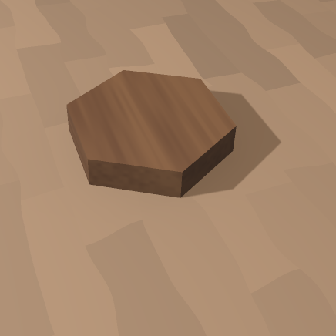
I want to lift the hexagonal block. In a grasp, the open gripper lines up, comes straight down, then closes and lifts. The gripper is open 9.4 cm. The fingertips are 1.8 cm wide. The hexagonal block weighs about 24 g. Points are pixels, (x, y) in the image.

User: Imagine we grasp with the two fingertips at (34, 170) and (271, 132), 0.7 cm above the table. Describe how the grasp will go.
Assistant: It's held firmly, and lifts cleanly.
